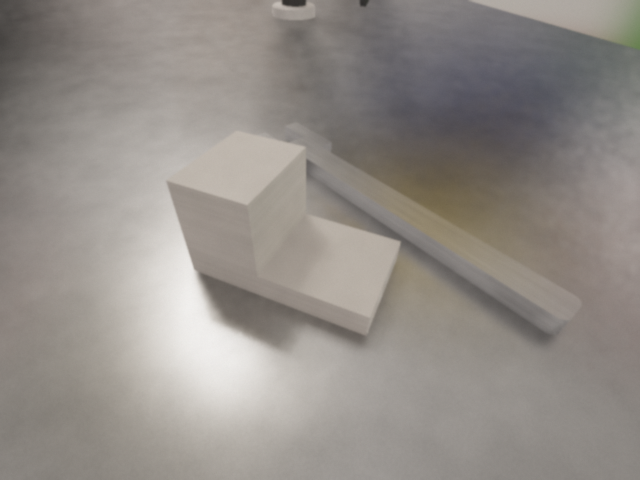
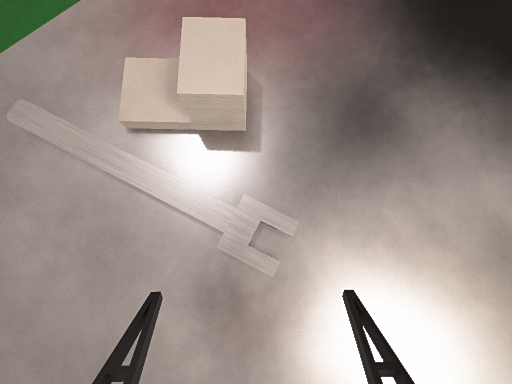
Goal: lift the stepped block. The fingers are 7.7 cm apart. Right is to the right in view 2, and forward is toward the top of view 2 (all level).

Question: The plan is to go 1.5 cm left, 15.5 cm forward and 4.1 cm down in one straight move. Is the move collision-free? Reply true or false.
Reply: true
